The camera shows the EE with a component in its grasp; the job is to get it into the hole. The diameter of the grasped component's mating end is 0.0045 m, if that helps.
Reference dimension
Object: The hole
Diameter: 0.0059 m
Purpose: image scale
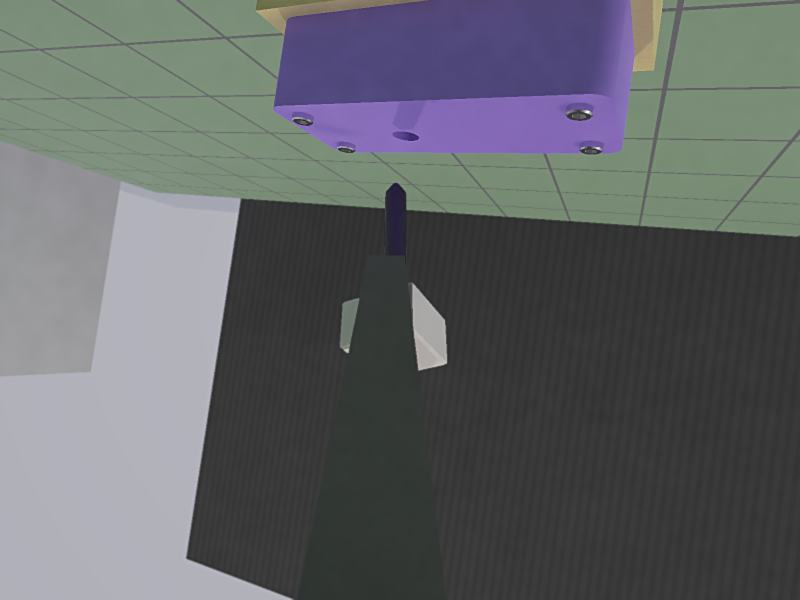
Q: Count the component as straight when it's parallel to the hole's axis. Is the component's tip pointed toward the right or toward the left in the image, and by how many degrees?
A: Toward the left, 6°
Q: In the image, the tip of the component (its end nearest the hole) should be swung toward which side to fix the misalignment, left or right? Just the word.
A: right
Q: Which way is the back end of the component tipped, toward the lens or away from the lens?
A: Toward the lens
